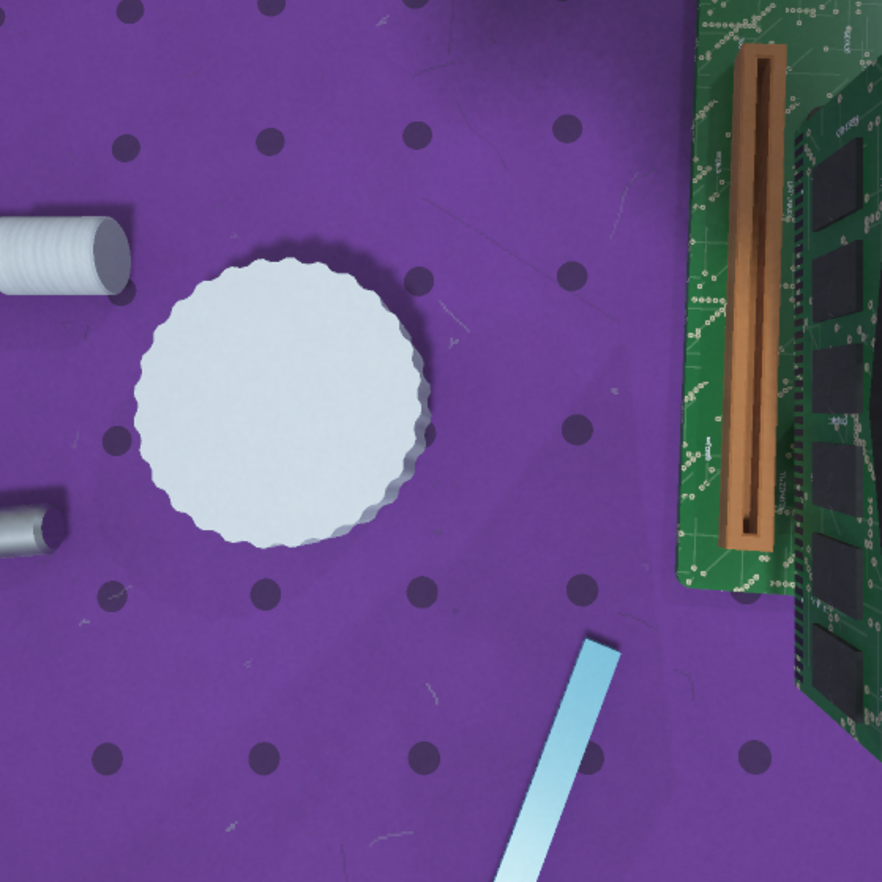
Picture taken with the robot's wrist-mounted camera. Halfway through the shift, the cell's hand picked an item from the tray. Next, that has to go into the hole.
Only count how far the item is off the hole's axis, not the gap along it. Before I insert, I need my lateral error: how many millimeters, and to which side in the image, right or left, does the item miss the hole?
1.2 mm, right
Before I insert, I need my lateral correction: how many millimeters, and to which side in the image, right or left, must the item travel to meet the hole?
1.2 mm, left
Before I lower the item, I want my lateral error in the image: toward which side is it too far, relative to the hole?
The right.
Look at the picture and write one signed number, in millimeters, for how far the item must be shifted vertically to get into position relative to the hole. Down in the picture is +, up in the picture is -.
-24.9 mm
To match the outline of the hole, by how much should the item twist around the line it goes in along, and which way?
Clockwise, 4°.
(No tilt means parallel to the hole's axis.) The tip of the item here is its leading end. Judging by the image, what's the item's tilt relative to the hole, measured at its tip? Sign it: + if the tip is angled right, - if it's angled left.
-3°
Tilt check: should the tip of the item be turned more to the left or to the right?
right
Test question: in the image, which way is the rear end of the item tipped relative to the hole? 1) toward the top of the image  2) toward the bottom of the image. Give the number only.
2
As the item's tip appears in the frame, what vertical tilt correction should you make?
Tip tilted down
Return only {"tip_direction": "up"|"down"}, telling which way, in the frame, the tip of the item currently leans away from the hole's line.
{"tip_direction": "up"}
